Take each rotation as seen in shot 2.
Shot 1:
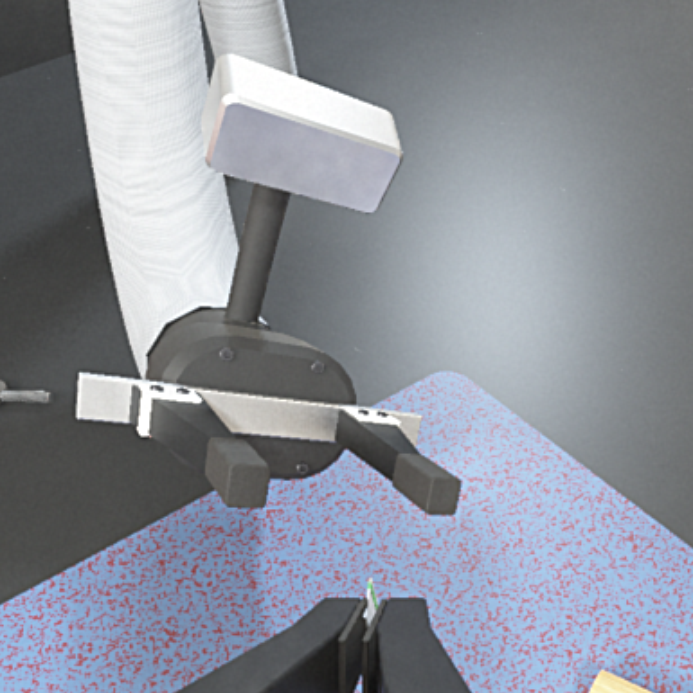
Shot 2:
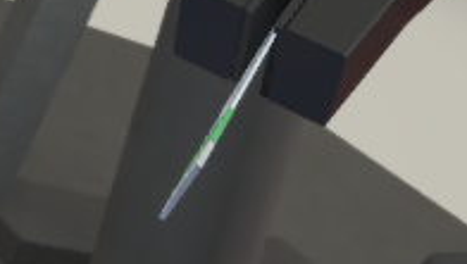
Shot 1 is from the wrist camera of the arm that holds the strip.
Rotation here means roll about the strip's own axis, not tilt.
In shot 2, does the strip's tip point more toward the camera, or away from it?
toward
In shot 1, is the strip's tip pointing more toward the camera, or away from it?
away
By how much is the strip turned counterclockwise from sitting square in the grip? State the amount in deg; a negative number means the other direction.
-14
